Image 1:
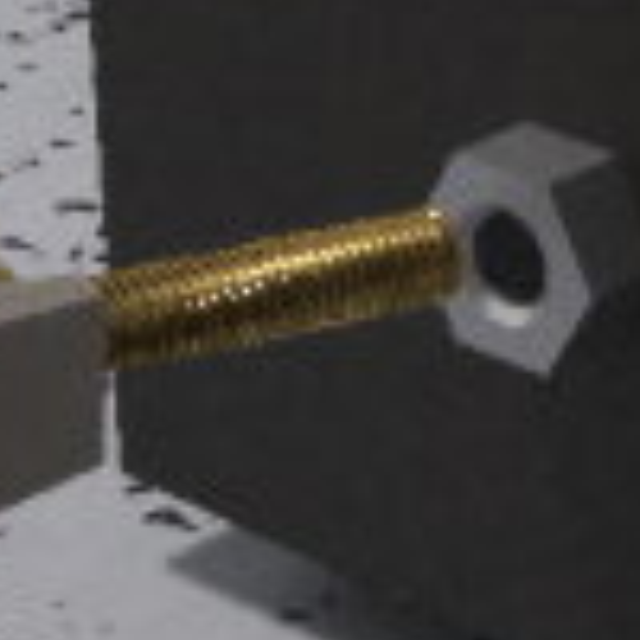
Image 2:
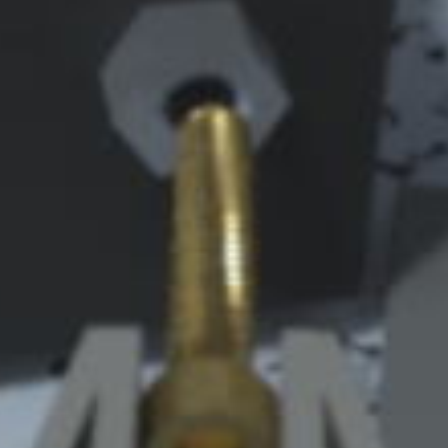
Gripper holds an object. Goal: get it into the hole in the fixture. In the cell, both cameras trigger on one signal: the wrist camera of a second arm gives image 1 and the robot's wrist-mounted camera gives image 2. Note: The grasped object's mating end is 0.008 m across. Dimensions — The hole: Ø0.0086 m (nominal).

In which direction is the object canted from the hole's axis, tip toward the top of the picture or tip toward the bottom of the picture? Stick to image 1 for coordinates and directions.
down
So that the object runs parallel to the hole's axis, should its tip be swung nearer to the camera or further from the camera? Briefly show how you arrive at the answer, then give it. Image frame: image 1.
Tip at (438, 254)
30 mm back along its center line: (121, 320)
If it were straight, that would be at (174, 372)
The difference has a component of 33.1 px further from the camera
At about 7.76 px/mm, that's 33.1 / 7.76 = 4.3 mm
Its tail end leans asin(4.3 / 30) = 8° that way, so its tip points nearer to the camera
=> further
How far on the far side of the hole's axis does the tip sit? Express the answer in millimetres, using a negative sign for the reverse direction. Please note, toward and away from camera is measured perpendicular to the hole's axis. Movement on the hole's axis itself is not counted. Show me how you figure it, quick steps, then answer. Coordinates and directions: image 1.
Image 1: tip at (438, 254), hole at (500, 265)
Image 2: tip at (216, 133), hole at (202, 112)
Let g be the gap along the axis, d the offset away from image 1's camera, and s the offset downward in image 1
s ≈ -3.0 mm
In image 1 it looks 4.3 mm out along the axis: 0.74 g + 0.67 d = 4.3
In image 2 it looks 0.8 mm across the axis (right is positive): -0.94 d + 0.35 s = 0.8
Solving: g = 7.6 mm, d = -2.0 mm
=> -2.0
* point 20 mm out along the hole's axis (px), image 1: (336, 340)
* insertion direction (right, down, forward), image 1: [0.60, -0.39, 0.70]
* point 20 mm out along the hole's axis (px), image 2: (240, 236)
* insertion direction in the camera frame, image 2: [-0.24, -0.65, 0.72]
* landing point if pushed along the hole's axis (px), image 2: (202, 88)
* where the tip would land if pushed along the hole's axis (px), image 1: (500, 226)
